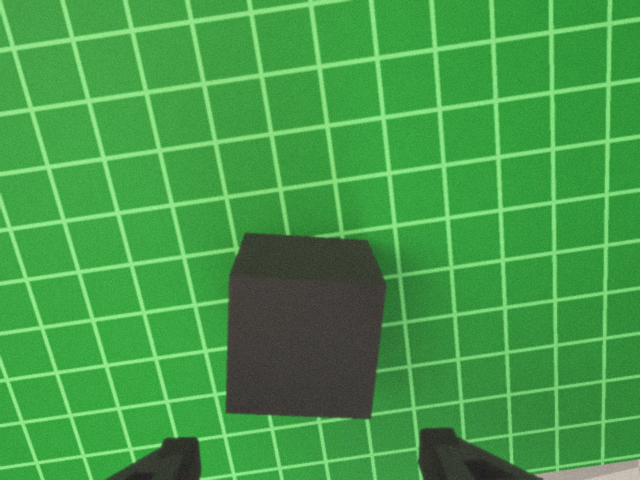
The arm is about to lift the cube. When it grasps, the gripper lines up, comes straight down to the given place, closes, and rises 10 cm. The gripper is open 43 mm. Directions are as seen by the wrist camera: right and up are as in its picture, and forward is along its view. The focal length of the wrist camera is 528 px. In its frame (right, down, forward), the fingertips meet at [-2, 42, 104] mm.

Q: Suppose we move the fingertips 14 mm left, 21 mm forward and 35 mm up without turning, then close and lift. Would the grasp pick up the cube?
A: No.

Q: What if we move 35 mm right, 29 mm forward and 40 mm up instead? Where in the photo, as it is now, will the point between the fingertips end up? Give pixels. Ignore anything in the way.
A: [450, 244]

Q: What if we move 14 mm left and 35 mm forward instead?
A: [259, 397]

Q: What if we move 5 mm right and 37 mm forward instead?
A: [332, 395]
